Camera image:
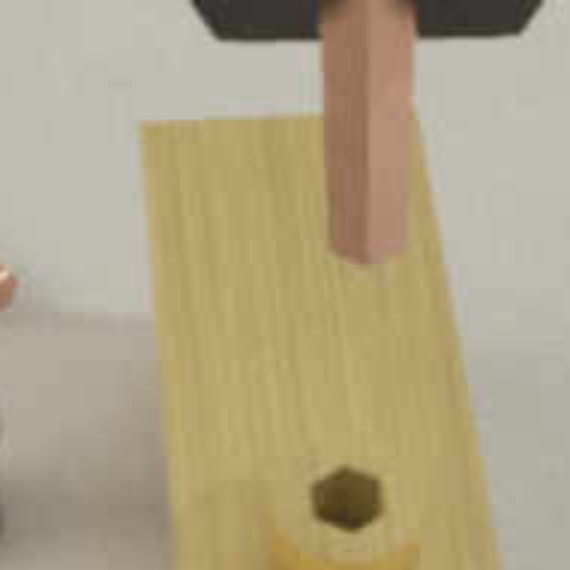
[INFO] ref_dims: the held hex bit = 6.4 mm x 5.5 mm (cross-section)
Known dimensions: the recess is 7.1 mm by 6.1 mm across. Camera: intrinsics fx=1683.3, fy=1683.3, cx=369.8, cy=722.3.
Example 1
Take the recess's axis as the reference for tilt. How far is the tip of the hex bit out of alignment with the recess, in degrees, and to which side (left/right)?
3 degrees, right
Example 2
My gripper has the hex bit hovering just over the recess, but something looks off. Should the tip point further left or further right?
Further left.
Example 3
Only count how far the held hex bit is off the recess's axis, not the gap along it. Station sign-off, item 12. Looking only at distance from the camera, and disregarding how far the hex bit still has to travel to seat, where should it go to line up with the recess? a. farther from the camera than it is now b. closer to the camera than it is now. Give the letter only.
b
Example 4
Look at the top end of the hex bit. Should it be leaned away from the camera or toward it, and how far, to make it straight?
Away from the camera, 6 degrees
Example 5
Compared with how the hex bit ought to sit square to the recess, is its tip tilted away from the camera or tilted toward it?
Away from the camera
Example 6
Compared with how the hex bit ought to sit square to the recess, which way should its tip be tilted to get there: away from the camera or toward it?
Toward it
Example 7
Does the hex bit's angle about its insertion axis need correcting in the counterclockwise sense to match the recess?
Yes.
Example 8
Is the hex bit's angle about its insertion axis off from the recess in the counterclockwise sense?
No.
